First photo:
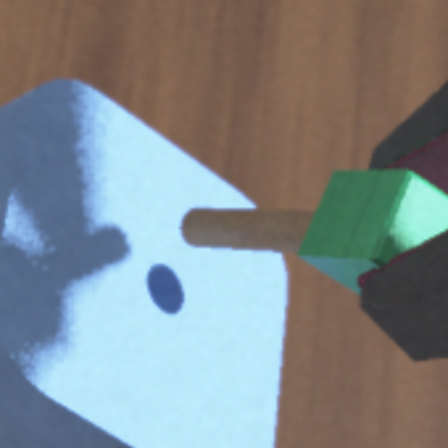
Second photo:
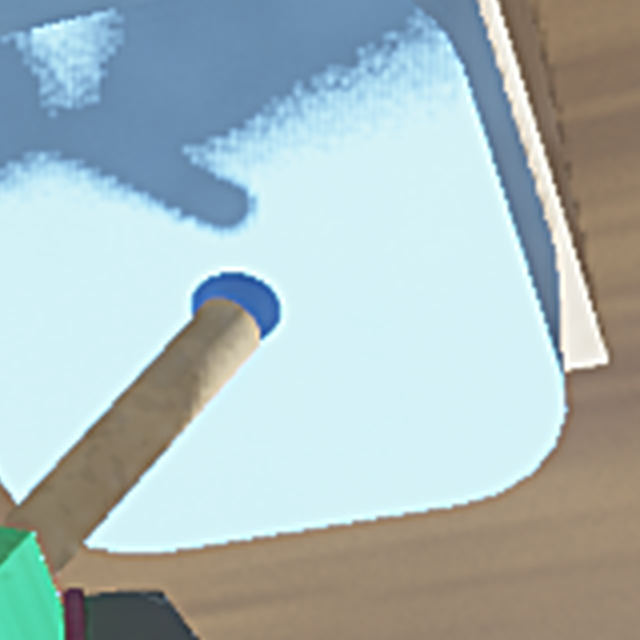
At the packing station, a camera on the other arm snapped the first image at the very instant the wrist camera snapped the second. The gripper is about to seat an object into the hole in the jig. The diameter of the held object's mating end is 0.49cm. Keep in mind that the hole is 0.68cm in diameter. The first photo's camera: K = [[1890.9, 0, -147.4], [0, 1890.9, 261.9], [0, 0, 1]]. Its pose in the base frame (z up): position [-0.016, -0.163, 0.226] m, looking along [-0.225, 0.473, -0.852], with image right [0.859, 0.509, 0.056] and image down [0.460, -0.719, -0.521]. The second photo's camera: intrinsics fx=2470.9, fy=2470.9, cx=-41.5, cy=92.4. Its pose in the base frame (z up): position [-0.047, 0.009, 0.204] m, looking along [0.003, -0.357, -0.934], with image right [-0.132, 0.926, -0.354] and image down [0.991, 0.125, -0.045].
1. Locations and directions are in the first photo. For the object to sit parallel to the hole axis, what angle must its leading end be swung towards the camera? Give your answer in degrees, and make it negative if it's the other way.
22
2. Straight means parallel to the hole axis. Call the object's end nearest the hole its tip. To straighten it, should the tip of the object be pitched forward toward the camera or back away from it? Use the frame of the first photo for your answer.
The tip should be pitched forward toward the camera.
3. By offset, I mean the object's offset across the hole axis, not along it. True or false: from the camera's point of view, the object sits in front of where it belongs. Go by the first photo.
True
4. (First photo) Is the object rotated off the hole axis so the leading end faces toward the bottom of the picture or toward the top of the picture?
Up
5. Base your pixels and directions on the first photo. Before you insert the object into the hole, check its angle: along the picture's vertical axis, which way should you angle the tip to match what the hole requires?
Down
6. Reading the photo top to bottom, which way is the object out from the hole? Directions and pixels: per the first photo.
Toward the top
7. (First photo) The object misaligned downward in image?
No
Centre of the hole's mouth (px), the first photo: x=165, y=288
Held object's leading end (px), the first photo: x=195, y=227
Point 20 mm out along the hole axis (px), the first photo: x=291, y=237
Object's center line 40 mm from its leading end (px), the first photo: x=423, y=237
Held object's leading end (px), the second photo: x=232, y=324
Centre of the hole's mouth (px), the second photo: x=235, y=308
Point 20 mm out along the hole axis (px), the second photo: x=209, y=490
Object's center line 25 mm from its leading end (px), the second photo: x=26, y=550
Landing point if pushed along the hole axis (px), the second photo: x=244, y=242
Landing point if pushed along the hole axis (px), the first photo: x=136, y=252
